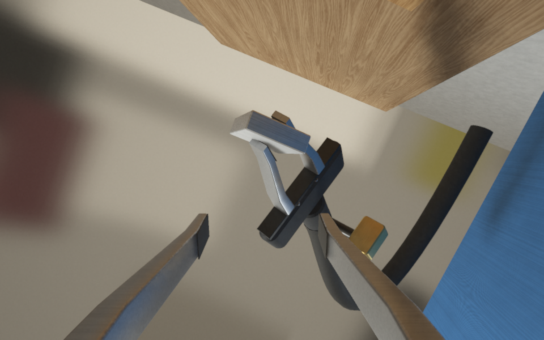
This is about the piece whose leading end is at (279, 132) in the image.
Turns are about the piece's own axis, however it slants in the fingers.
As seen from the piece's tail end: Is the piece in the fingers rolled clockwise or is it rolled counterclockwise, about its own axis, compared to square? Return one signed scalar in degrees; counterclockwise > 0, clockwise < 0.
-19.4
